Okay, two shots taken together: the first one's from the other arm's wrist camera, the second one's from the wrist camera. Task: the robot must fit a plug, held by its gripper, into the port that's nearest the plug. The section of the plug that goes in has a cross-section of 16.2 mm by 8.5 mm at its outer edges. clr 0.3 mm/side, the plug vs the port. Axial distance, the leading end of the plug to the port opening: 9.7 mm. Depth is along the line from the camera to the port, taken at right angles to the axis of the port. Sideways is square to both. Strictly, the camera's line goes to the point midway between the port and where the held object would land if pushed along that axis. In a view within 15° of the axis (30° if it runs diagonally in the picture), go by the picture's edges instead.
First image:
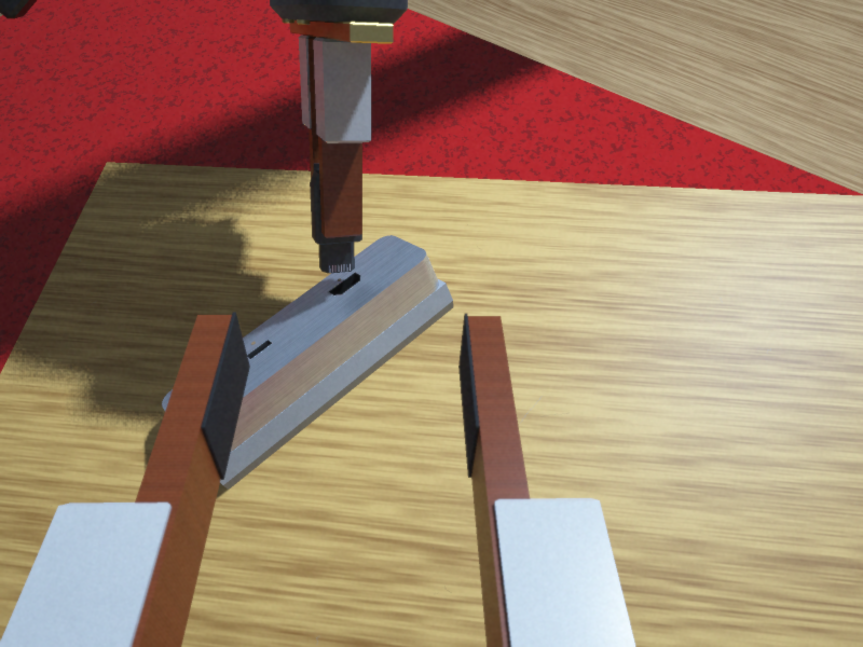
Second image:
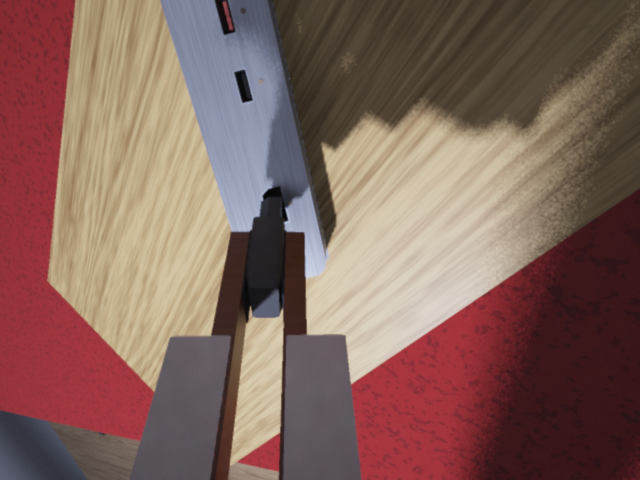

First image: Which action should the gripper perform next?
Tilt the plug's back end 25.6° to the left and 6.0° nearer to the camera, pivoting on its tip. Turn it 14.8° anticlockwise, as seen from its back end. Then slide it straight in.
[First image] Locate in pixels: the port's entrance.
[346, 284]
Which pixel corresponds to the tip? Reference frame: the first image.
[337, 269]
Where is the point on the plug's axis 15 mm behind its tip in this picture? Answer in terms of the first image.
[337, 239]
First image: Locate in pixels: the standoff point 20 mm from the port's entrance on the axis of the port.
[328, 252]
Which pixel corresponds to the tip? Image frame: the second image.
[271, 211]
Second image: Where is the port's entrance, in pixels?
[274, 205]
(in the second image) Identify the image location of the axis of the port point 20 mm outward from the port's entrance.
[267, 218]
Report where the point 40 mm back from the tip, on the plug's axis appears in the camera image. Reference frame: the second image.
[266, 286]
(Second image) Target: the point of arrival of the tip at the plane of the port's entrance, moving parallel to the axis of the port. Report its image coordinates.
[275, 205]
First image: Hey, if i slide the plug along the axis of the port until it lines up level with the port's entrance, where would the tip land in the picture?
[346, 284]
